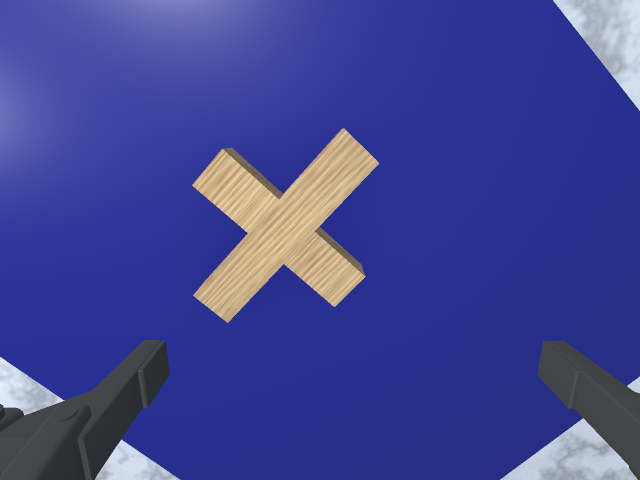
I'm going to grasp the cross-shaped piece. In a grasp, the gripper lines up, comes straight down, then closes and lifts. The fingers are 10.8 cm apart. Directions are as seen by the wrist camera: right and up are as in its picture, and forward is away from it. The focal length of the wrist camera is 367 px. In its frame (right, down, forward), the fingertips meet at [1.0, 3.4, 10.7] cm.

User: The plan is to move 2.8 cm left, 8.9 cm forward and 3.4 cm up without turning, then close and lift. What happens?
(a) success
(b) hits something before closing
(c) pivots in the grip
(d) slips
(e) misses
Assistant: a
